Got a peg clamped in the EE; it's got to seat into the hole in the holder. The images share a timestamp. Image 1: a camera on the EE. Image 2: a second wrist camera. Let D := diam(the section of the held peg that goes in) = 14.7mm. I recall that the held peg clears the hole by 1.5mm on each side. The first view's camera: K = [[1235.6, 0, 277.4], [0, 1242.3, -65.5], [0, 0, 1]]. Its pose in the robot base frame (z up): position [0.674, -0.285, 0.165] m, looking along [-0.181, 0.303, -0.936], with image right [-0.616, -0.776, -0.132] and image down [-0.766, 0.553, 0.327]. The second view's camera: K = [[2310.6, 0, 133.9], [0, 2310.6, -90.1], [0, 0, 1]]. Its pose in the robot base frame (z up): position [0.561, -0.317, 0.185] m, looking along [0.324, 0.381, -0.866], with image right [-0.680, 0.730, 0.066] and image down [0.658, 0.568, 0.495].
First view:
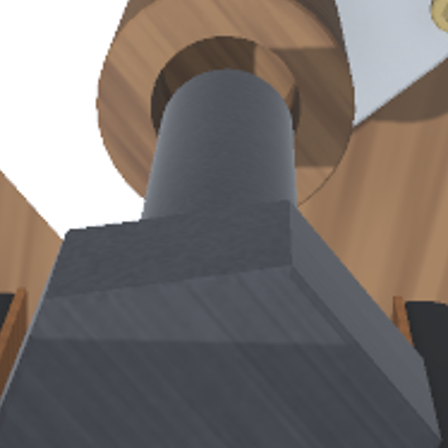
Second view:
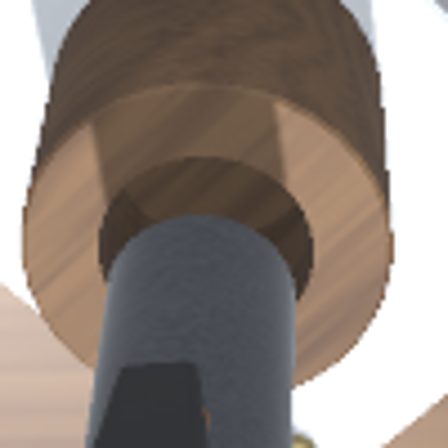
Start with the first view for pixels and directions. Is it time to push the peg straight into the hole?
Yes. It's lined up and straight, so push it straight in.

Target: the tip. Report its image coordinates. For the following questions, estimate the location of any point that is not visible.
(227, 127)

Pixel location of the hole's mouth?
(225, 108)

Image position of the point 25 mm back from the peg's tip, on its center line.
(219, 228)

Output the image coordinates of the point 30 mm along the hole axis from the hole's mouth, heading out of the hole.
(215, 223)

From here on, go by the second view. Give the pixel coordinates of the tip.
(201, 287)

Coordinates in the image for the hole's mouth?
(205, 251)

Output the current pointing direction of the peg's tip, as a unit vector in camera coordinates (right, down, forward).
[0.07, -0.38, 0.92]

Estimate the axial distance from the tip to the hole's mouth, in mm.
6.1

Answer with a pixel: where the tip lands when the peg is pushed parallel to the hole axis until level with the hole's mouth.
(204, 247)

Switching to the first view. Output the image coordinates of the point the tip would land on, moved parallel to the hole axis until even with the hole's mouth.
(228, 108)
